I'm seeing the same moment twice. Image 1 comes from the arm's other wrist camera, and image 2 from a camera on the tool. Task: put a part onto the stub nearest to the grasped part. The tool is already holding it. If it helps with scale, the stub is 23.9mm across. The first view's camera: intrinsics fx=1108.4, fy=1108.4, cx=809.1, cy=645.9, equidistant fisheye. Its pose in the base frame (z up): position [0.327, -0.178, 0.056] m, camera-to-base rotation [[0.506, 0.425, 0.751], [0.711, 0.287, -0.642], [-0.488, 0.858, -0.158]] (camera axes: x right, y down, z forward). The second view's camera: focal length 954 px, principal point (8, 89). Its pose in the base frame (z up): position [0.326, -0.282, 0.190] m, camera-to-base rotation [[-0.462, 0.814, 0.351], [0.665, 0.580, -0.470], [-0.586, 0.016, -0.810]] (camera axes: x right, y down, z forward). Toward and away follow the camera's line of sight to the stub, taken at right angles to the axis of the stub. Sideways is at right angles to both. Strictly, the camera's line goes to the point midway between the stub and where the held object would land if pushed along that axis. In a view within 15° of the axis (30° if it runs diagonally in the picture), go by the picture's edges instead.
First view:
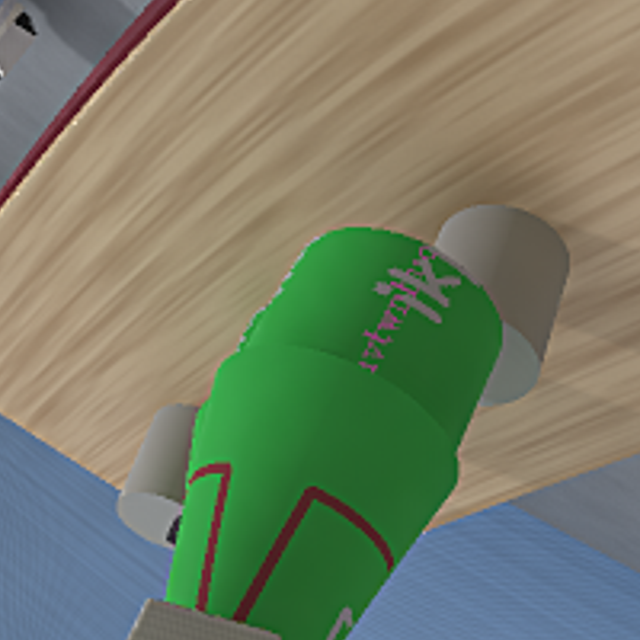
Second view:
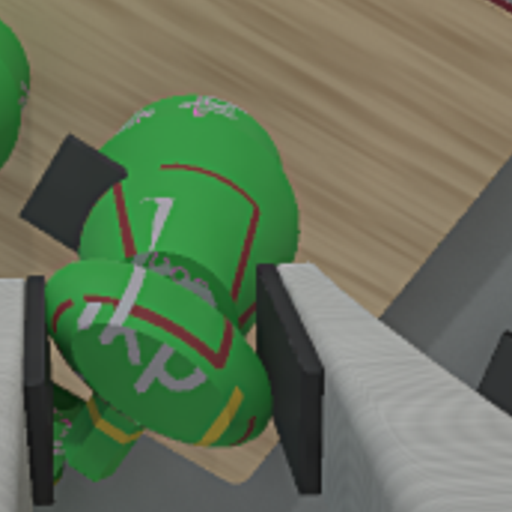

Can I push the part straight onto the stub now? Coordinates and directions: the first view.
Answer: Not yet. Tilt the part's back end 5.3 deg right and 3.8 deg towards the camera, pivoting on its leading end. Shift the part 13.3 mm right and 8.7 mm away from the camera. Then guide it straight on.
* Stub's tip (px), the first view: (467, 359)
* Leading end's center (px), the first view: (397, 308)
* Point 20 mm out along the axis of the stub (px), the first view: (435, 458)
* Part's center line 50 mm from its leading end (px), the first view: (261, 594)
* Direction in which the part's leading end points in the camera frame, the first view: [0.18, -0.88, 0.44]
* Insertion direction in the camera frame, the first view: [0.07, -0.89, 0.46]
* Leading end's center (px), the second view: (192, 181)
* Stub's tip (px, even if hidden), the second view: (148, 237)
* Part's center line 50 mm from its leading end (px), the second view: (170, 285)
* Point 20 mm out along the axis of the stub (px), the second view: (143, 285)
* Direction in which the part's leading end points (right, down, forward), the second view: [0.25, -0.21, 0.95]
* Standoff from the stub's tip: 2.1 mm
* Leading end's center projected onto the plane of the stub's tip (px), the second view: (192, 177)
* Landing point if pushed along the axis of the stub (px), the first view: (401, 299)
